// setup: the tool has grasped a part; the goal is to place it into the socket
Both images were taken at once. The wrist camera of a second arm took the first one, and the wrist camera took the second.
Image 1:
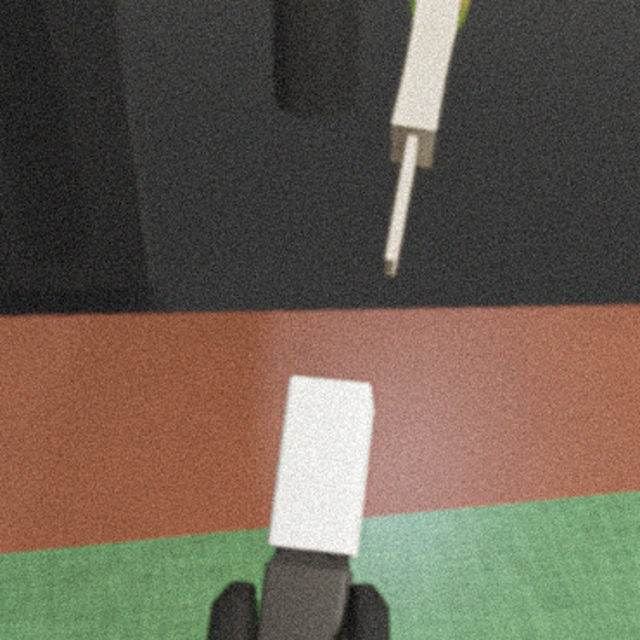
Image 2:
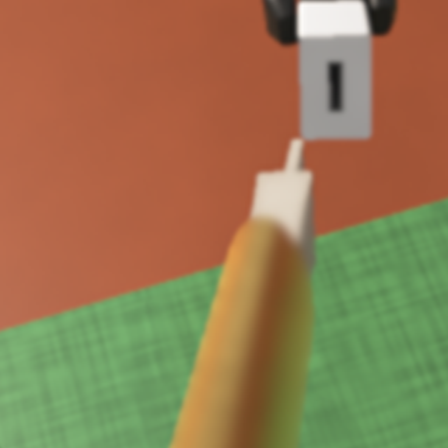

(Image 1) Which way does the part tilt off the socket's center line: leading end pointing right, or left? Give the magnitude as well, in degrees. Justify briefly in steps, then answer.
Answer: Leading end at [389, 267]
20 mm back along its center line: [428, 59]
If it were straight, that would be at [413, 56]
The difference has a component of 15.3 px right
At about 11.2 px/mm, that's 15.3 / 11.2 = 1.4 mm
Its tail end leans asin(1.4 / 20) = 4° that way, so its leading end points left
=> left, 4°
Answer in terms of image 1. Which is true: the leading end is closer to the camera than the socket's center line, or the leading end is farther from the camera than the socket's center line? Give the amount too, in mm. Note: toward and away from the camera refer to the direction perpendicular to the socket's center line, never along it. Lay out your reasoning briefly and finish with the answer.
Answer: Image 1: leading end at [389, 267], socket at [333, 394]
Image 2: leading end at [298, 163], socket at [335, 87]
Let g be the gap along the axis, d the offset away from image 1's camera, and s the offset to the right in image 1
s ≈ 3.4 mm
In image 1 it looks 11.2 mm out along the axis: 0.98 g - 0.22 d + 0.01 s = 11.2
In image 2 it looks 5.6 mm out along the axis: 0.28 g + 0.96 d + 0.01 s = 5.6
Solving: g = 11.9 mm, d = 2.3 mm
=> farther, 2.3 mm
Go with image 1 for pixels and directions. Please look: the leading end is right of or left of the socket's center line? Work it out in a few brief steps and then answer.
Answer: Leading end at [389, 267], socket at [333, 394]
Gap along the axis ≈ 12.0 mm
Pushed straight in, it lands at [374, 405]
Its miss has a component of 41.7 px right
Scale that way ≈ 12.4 px/mm
Offset = 41.7 / 12.4 = 3.4 mm
=> right
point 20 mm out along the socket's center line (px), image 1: [361, 163]
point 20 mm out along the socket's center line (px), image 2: [342, 164]
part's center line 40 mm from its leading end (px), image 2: [243, 426]
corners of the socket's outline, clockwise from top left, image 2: [329, 63], [341, 63], [341, 110], [330, 110]
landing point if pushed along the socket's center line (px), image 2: [299, 117]
